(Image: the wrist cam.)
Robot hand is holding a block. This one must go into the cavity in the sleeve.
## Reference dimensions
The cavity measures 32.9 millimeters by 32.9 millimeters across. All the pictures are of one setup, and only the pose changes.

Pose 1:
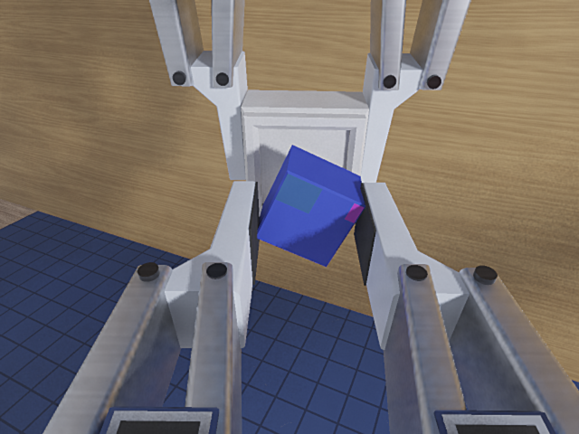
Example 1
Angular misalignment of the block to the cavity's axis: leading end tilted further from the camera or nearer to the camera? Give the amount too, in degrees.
4° further

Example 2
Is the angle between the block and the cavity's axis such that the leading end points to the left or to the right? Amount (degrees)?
2° right

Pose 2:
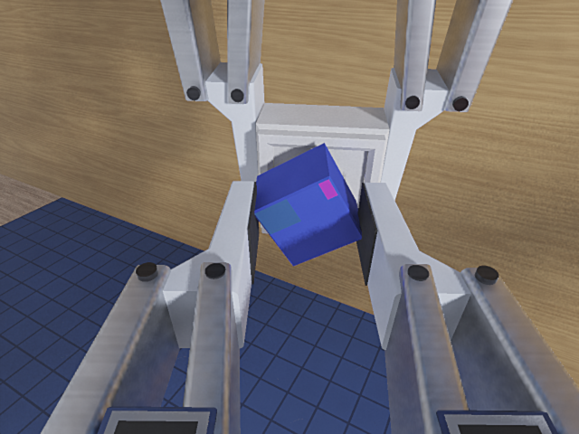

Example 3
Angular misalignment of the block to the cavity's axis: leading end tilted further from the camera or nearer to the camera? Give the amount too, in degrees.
1° nearer

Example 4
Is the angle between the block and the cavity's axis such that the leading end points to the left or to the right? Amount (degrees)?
5° left

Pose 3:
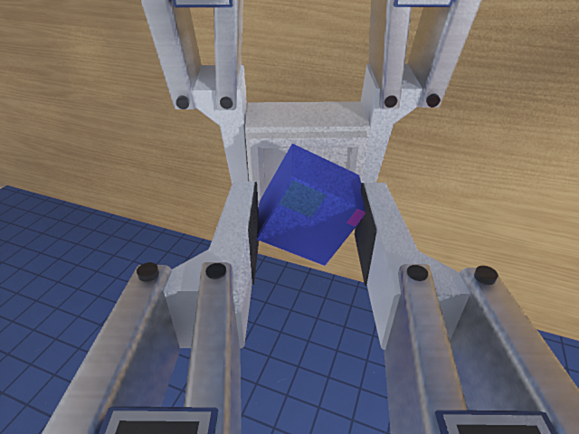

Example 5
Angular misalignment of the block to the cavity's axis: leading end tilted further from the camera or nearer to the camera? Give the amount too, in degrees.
5° further

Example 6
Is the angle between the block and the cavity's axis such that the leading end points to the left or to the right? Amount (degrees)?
2° right
